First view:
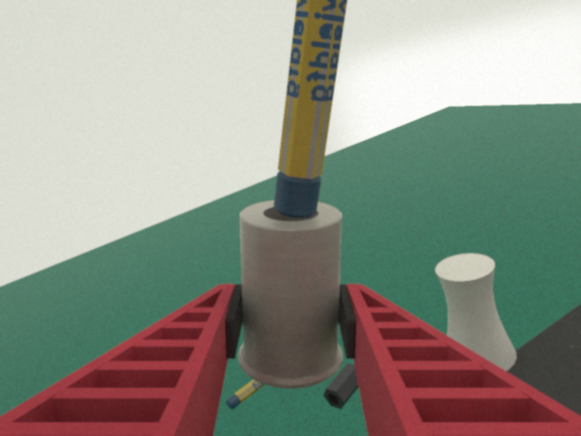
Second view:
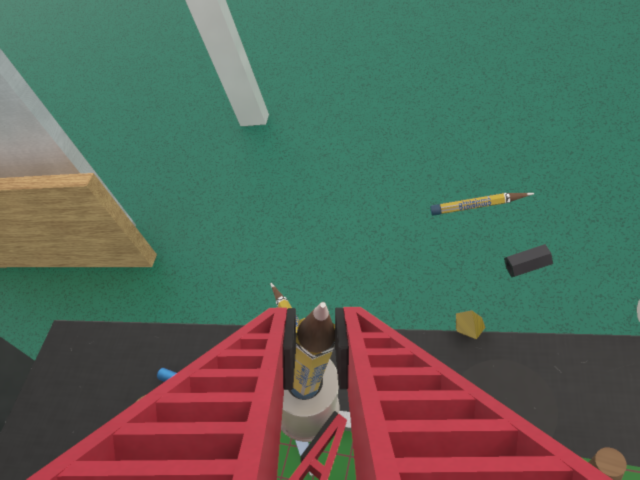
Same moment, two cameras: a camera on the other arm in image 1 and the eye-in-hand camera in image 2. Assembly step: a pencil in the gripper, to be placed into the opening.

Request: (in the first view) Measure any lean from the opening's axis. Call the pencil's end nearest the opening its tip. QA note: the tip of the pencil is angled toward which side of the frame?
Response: Left

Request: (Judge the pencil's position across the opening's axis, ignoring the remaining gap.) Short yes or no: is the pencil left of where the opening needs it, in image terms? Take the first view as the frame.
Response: No

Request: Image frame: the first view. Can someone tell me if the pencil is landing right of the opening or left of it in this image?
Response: It's landing right of it.

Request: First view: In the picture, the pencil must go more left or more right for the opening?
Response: More left

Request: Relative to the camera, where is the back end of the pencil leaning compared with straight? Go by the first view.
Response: Toward the camera

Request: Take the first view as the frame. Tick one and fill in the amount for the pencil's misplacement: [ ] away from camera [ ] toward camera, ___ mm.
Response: Toward camera, 1.2 mm

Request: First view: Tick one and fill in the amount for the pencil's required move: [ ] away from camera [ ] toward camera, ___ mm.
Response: Away from camera, 1.2 mm

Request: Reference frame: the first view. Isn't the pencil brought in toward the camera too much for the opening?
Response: Yes
